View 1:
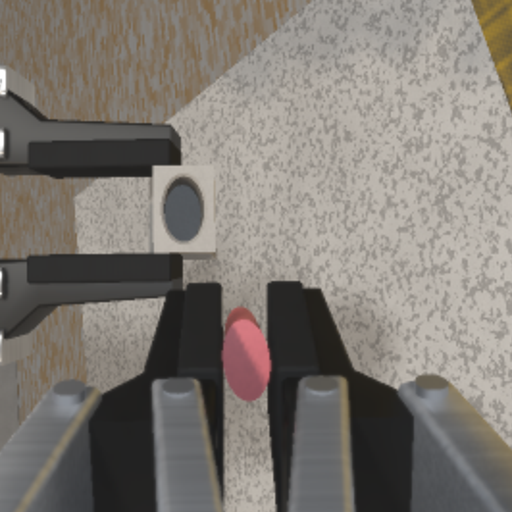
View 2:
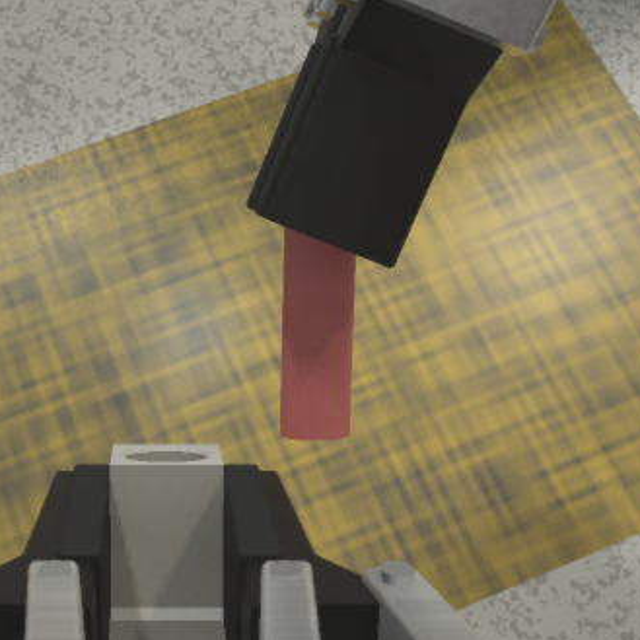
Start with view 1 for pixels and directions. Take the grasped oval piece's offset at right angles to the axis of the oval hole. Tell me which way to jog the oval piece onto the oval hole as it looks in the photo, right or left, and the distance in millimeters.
Left, 13.2 millimeters
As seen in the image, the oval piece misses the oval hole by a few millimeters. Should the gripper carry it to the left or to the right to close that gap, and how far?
To the left, 13.2 mm
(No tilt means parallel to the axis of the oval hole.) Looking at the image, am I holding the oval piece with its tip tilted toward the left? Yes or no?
No
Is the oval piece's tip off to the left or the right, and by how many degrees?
The right, 4°
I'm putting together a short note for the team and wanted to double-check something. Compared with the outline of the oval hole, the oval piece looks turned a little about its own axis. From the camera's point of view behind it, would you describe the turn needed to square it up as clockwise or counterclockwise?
Clockwise
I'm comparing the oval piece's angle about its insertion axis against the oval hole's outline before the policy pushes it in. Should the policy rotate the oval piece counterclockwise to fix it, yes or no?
No.
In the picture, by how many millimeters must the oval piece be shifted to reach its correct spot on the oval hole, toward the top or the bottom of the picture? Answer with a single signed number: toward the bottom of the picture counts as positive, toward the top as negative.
-28.7 mm
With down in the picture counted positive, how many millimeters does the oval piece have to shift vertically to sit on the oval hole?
-28.7 mm
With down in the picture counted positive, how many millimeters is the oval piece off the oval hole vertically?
28.7 mm
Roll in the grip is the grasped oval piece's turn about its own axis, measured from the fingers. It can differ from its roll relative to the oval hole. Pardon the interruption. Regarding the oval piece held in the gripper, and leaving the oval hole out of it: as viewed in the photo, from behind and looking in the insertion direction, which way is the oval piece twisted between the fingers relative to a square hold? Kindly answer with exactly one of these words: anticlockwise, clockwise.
anticlockwise
